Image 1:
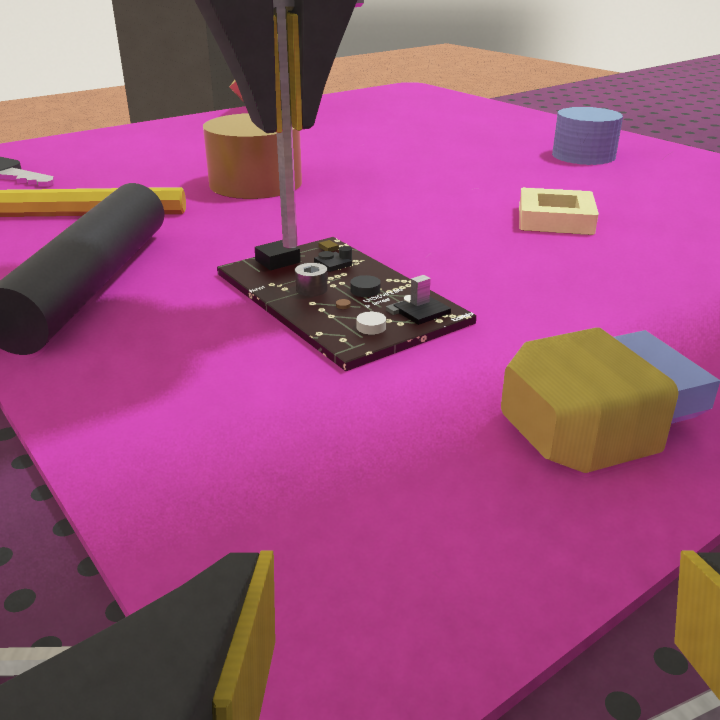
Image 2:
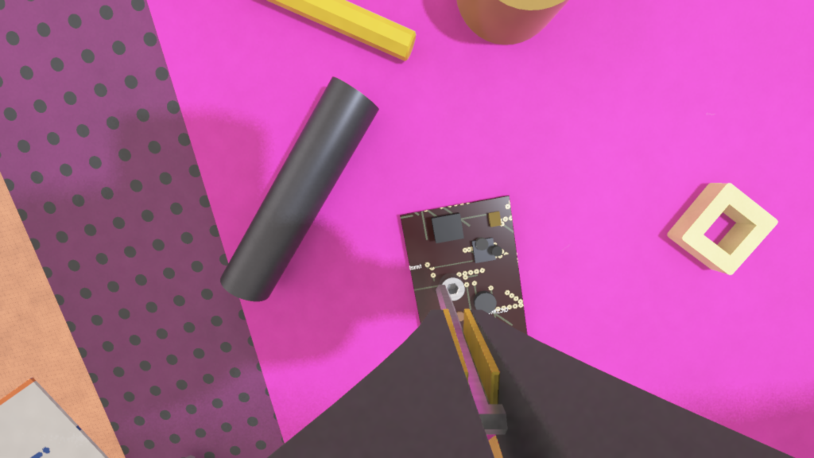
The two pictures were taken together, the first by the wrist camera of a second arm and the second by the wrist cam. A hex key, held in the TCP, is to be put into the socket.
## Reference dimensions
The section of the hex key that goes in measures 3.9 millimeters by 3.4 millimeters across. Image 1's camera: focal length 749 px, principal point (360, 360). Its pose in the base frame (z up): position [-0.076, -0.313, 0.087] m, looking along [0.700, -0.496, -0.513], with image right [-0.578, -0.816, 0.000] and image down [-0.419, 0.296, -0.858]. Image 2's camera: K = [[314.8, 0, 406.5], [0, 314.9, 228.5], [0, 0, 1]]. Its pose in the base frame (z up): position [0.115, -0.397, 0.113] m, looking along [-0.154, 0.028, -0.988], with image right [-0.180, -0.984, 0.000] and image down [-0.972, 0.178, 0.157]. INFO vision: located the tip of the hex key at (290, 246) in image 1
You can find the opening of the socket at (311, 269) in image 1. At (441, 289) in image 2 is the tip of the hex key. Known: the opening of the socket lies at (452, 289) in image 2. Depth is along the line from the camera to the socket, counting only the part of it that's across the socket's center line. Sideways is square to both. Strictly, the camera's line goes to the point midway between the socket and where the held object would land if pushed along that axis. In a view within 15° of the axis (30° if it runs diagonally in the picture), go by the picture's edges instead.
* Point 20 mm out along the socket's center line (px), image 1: (308, 193)
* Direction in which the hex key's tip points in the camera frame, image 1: [0.00, 0.86, 0.51]
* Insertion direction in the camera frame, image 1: [0.00, 0.86, 0.51]
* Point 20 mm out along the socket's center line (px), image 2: (462, 313)
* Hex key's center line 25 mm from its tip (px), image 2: (452, 324)
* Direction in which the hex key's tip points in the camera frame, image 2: [0.00, -0.16, 0.99]
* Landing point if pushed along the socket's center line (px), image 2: (439, 283)
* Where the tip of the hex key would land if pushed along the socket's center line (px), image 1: (291, 269)
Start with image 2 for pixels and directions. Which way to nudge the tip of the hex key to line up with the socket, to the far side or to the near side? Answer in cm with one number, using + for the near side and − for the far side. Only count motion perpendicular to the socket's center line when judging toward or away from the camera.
-0.37
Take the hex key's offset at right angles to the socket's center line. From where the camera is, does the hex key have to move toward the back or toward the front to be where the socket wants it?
back
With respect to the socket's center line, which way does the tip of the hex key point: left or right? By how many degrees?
0.0 degrees
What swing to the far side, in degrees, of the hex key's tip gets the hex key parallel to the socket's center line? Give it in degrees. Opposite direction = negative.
0.0
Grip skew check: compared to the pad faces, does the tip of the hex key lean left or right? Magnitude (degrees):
0.0 degrees
